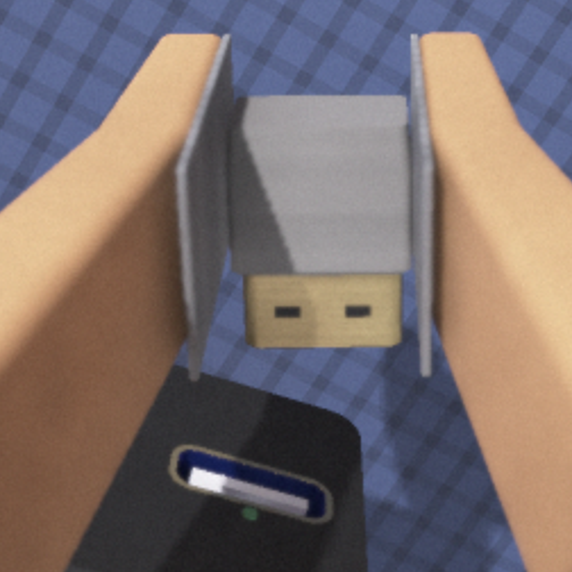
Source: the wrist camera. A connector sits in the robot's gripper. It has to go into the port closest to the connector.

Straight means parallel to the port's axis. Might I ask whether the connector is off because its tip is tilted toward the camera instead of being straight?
No
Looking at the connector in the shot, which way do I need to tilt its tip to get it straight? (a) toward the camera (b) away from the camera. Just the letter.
a
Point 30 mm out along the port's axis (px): (329, 290)
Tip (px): (324, 333)
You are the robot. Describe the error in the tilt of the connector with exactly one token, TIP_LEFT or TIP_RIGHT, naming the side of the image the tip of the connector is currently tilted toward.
TIP_RIGHT
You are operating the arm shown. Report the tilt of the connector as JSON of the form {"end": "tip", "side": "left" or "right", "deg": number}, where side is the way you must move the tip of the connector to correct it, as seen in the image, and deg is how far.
{"end": "tip", "side": "left", "deg": 20}
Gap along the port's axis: 24.1 mm
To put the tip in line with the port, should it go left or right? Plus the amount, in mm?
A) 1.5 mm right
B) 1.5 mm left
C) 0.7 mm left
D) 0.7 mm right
B
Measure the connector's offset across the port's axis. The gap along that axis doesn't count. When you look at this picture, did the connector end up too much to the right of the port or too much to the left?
right
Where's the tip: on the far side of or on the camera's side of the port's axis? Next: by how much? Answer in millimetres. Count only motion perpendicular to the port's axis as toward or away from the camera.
Far side, 0.2 mm
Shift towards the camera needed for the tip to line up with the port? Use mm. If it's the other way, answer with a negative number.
0.2
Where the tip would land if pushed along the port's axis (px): (263, 487)
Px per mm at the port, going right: 7.5
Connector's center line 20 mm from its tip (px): (321, 192)
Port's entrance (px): (252, 483)
